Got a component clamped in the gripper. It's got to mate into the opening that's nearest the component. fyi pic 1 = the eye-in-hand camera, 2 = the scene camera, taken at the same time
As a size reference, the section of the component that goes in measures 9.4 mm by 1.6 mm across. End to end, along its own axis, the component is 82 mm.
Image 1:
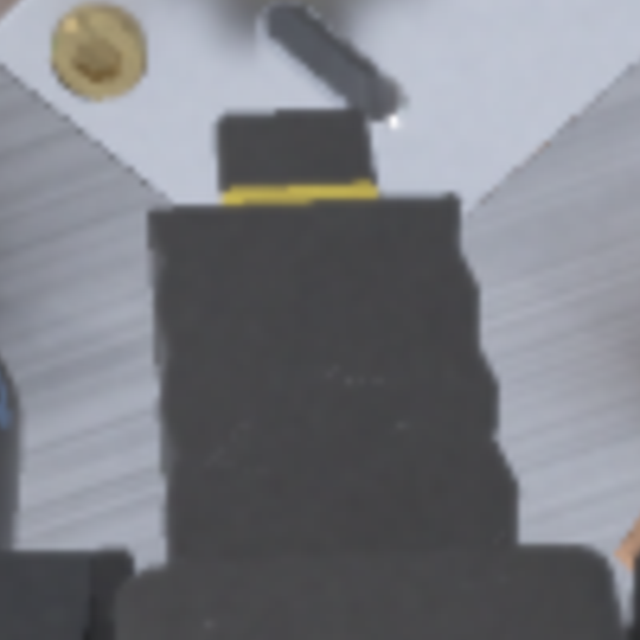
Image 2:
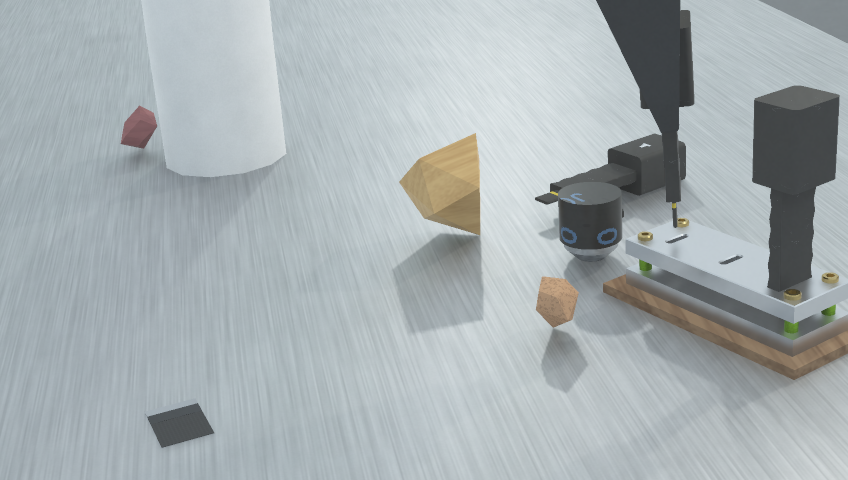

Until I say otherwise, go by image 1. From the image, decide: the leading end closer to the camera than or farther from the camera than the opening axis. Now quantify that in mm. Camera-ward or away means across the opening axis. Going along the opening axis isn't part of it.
Farther, 0.6 mm

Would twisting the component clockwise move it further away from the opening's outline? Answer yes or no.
No

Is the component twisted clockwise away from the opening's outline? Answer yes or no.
No

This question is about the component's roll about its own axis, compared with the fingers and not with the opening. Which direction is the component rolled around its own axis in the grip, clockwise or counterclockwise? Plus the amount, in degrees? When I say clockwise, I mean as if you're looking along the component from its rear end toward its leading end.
0°

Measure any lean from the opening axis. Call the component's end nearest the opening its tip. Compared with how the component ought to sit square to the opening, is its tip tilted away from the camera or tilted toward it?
Toward it

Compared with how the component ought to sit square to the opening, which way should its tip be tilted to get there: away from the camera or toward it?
Away from the camera

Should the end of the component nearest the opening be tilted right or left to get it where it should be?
right

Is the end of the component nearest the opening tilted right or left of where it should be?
left
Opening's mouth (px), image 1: (333, 66)
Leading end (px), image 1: (290, 120)
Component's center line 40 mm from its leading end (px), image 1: (343, 542)
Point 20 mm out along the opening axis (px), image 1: (344, 233)
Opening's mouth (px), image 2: (677, 238)
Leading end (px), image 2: (675, 222)
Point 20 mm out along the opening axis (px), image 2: (677, 191)
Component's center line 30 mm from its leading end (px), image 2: (671, 152)
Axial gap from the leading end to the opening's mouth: 5.5 mm
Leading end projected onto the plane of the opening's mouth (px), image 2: (675, 235)
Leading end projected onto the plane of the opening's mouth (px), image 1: (288, 76)
